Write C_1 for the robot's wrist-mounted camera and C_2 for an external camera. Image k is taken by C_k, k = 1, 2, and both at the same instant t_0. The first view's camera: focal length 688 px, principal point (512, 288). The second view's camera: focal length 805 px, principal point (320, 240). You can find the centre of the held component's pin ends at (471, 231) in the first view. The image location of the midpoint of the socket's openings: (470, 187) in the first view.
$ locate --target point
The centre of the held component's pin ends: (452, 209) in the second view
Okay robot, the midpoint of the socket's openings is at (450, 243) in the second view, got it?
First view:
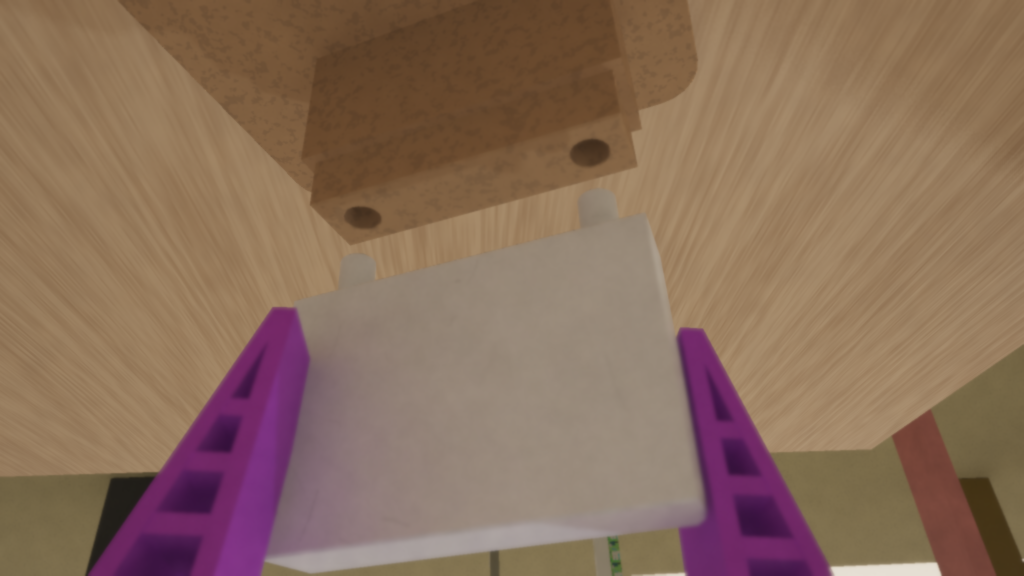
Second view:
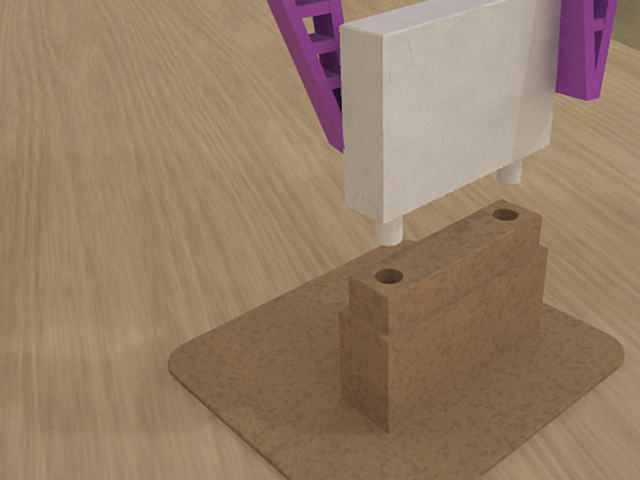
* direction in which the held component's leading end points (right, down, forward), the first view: [-0.04, -0.85, 0.53]
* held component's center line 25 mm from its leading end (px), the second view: (456, 118)
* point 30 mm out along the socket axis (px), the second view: (455, 138)
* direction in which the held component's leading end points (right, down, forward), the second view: [0.04, 0.87, 0.50]
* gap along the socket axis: 10.1 mm
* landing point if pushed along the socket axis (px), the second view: (450, 243)
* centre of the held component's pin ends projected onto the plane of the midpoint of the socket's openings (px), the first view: (470, 187)

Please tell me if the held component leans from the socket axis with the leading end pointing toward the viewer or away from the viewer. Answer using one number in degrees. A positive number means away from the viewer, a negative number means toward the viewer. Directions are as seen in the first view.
0

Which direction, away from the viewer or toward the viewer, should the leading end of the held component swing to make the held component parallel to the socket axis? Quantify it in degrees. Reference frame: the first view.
0°

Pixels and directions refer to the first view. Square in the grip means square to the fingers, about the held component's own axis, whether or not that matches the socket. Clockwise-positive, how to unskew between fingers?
+23°

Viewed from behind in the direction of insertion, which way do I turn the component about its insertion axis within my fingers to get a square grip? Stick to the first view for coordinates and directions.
Clockwise

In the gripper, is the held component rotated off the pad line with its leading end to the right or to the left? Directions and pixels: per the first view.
left
